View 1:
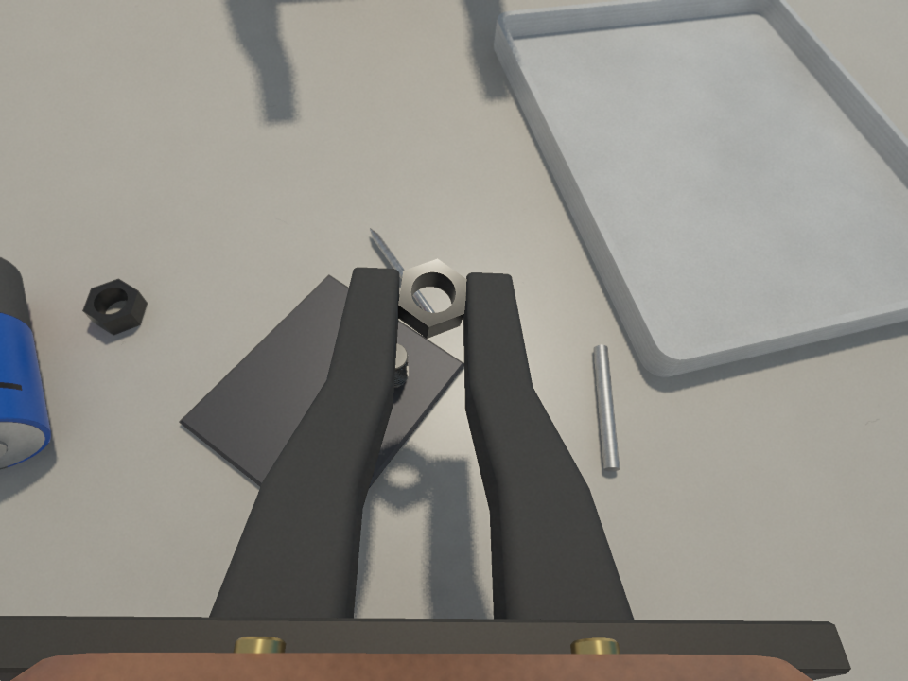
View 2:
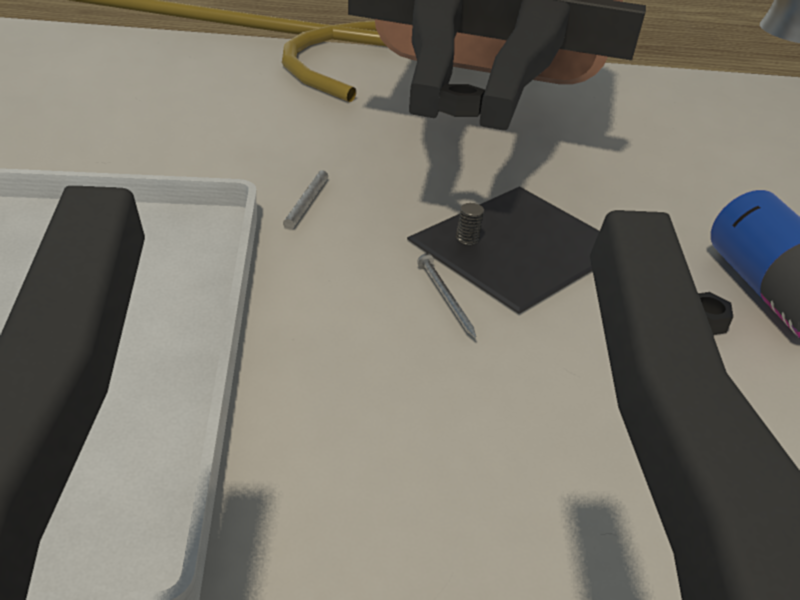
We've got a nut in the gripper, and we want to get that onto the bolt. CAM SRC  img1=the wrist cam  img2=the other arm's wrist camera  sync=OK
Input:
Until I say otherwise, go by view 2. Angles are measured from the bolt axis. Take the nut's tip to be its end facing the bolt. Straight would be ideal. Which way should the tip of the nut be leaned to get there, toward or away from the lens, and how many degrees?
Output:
Away from the lens, 8°

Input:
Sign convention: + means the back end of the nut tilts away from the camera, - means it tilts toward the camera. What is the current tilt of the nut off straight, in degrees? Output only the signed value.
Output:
+8

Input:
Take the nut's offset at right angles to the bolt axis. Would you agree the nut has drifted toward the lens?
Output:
No

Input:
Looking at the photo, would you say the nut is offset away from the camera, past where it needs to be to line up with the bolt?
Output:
Yes

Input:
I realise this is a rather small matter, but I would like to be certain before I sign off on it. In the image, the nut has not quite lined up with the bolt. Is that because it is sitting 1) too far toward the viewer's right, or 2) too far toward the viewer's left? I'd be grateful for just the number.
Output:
2

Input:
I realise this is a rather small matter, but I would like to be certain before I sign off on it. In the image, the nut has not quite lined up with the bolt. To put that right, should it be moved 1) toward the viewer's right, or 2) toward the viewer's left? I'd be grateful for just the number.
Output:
1

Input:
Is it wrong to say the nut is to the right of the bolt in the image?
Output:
Yes
